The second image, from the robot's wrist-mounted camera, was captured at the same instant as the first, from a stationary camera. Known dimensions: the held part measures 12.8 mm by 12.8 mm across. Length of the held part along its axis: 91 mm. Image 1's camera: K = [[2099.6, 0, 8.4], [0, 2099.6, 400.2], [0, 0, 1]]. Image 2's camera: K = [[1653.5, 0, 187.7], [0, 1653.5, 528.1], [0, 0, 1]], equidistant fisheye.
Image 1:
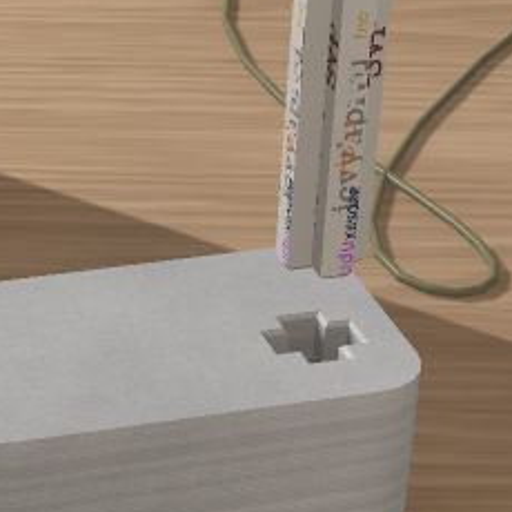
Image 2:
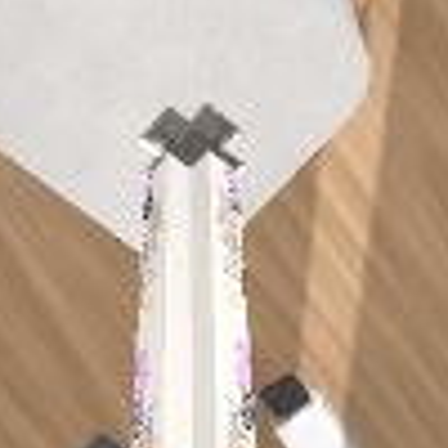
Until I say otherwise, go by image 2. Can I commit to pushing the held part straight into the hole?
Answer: Yes. It's lined up and straight, so guide it straight in.
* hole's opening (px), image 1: (314, 336)
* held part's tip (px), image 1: (320, 261)
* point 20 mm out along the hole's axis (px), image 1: (323, 223)
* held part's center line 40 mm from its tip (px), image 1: (340, 14)
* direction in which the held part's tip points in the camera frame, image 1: [0.00, 0.85, 0.53]
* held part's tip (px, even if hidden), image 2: (192, 190)
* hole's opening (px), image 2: (192, 153)
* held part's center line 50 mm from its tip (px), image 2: (194, 368)
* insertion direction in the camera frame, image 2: [0.00, -0.58, 0.81]
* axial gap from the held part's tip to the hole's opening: 13 mm
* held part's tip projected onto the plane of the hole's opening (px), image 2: (192, 153)
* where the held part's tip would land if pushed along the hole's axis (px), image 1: (314, 336)
